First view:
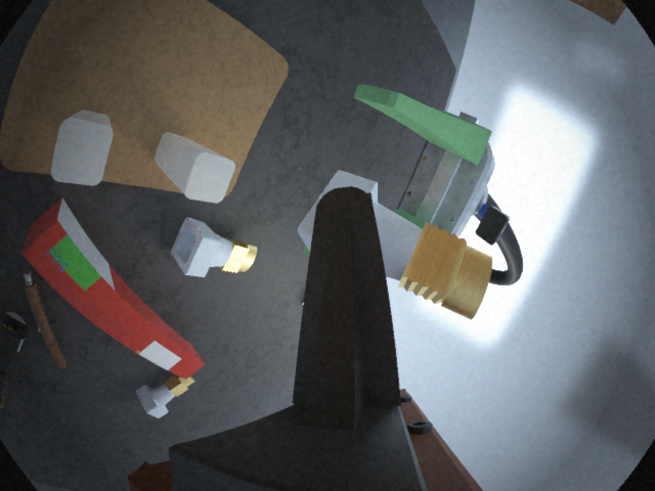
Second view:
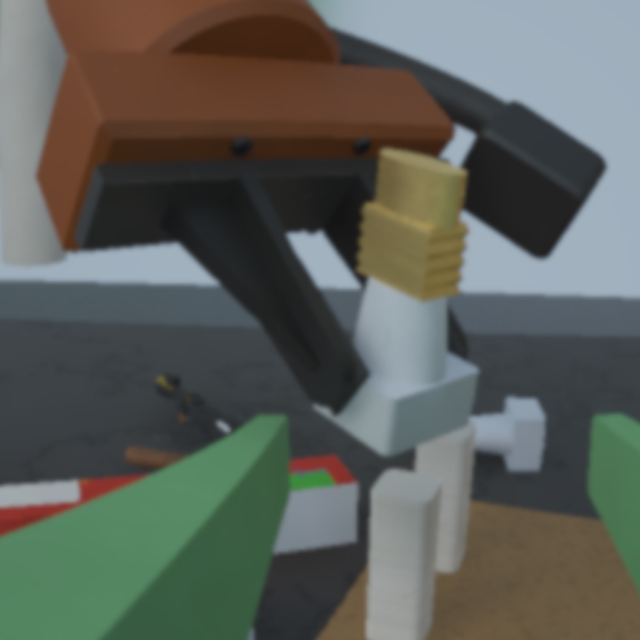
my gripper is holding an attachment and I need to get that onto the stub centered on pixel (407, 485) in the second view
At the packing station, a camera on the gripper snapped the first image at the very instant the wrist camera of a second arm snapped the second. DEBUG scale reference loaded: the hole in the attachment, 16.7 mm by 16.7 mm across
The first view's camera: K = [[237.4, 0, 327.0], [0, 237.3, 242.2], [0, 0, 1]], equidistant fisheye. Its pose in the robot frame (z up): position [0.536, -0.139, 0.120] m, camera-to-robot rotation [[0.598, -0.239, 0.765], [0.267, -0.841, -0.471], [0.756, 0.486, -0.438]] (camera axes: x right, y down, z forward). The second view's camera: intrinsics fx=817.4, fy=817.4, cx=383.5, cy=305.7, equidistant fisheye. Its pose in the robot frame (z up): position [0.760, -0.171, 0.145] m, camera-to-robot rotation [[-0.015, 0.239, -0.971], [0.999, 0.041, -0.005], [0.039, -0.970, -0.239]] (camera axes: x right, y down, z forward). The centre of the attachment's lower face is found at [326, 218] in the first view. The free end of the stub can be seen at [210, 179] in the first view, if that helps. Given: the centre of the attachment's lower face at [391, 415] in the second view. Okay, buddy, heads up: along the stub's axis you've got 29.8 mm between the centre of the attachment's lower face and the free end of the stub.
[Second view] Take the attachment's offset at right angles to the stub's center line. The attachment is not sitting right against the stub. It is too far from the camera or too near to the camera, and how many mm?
Too near to the camera, by 27.5 mm.

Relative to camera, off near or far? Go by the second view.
Near

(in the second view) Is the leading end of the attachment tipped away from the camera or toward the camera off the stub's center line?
Away

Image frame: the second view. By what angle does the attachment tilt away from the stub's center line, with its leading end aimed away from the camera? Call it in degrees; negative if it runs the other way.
7.7

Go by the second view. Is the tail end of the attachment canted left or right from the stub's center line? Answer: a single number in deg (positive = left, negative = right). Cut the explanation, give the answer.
-4.1

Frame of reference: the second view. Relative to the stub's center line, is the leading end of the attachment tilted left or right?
Left

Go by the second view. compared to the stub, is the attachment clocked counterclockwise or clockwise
clockwise

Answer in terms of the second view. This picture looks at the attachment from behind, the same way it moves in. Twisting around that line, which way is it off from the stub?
Clockwise.
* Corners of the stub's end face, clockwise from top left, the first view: [199, 150], [237, 162], [221, 204], [182, 198]
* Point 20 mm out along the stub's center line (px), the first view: [242, 201]
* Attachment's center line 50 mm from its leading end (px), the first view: [469, 280]
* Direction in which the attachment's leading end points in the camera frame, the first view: [-0.85, -0.39, 0.36]
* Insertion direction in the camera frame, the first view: [-0.76, -0.49, 0.44]
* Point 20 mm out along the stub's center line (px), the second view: [411, 412]
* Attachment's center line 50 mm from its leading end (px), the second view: [419, 185]
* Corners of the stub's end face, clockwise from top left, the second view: [387, 468], [444, 477], [429, 503], [368, 492]
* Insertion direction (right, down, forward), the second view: [-0.04, 0.97, 0.24]
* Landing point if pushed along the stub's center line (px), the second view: [385, 537]
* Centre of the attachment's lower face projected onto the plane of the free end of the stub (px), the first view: [270, 186]

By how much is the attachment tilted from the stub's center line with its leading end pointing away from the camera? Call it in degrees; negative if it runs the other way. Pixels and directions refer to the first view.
-4.9

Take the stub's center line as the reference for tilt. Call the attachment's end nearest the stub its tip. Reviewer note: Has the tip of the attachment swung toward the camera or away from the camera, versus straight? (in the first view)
The tip has swung 4.9° toward the camera.
